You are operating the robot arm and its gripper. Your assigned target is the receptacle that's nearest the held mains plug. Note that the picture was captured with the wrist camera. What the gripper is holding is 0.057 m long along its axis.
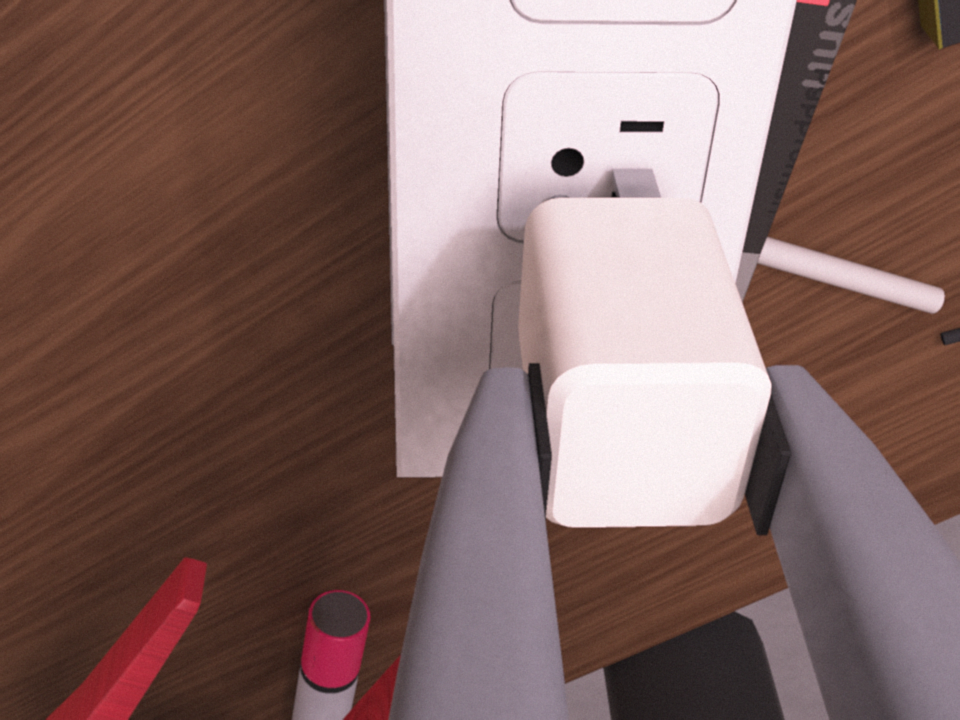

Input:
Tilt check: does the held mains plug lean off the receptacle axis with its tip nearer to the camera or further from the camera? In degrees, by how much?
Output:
0.0°

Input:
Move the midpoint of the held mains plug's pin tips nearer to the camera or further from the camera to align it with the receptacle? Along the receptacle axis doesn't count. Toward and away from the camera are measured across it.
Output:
nearer

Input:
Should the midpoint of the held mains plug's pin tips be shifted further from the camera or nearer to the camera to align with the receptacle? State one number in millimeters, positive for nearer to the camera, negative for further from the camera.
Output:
6.6

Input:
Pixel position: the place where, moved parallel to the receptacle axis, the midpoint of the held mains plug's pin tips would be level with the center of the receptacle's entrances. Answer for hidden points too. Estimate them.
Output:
(594, 201)

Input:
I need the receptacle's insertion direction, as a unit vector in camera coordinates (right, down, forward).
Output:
[-0.05, -0.65, 0.76]

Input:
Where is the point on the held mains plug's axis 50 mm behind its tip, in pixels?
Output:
(643, 420)

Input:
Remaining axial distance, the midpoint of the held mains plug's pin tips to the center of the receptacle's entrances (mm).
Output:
1.3 mm

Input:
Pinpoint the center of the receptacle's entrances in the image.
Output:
(604, 162)

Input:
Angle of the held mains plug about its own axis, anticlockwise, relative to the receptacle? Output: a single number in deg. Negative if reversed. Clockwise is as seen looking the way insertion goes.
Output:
0.0

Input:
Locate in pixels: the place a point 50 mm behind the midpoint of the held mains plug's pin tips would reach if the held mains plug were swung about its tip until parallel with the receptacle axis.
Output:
(643, 420)
